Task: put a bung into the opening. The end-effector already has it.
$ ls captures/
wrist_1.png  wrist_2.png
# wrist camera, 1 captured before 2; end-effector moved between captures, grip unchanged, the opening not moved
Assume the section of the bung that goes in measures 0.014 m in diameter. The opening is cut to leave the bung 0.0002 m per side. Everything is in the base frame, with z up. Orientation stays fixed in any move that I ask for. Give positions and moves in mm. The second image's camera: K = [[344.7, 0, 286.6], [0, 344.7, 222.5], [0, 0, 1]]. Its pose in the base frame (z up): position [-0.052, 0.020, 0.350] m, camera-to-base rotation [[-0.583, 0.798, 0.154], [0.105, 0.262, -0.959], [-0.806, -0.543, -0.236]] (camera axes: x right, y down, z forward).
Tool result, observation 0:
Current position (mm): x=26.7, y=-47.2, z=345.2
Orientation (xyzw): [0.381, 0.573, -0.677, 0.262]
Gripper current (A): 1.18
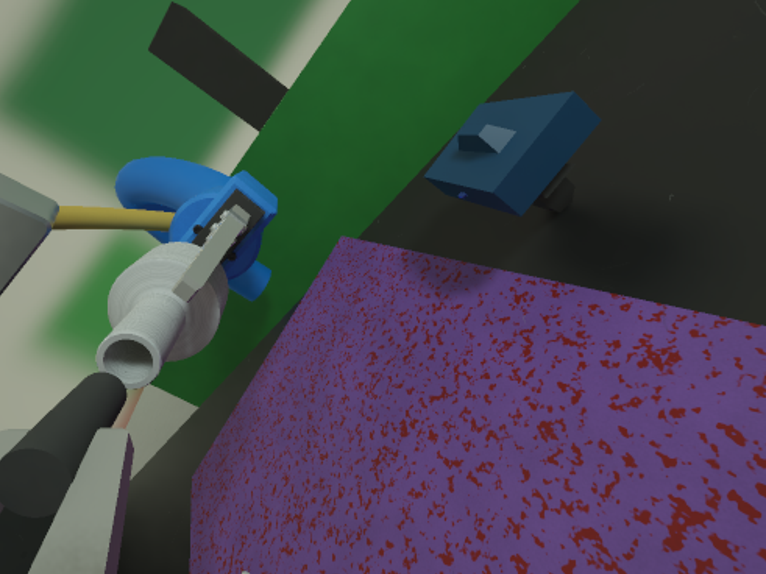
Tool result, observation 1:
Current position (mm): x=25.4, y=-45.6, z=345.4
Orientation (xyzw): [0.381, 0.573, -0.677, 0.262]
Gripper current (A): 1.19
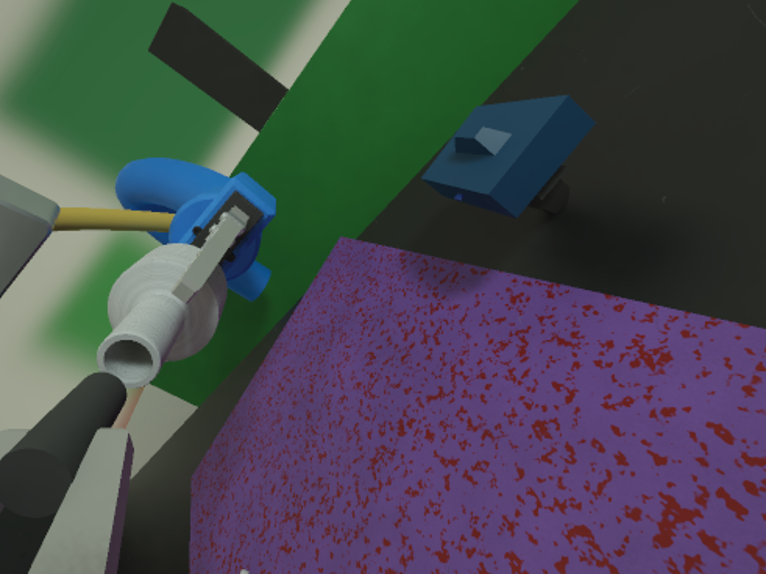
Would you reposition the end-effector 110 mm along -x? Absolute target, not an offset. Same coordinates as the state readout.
x=-84.6, y=-45.6, z=345.4
